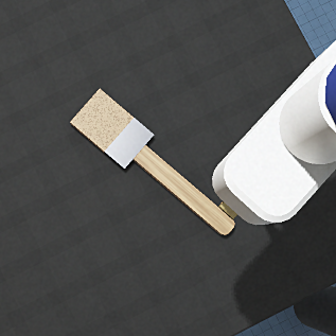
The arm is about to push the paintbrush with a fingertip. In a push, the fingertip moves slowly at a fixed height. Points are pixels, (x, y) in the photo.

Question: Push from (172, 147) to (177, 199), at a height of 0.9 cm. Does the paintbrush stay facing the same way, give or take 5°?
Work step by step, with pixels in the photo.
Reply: In the photo, it goes mostly down.
The center of mass is at (142, 155).
The push's line passes right of the center of mass.
Pushing down, right of the center of mass, turns it clockwise.
Answer: No
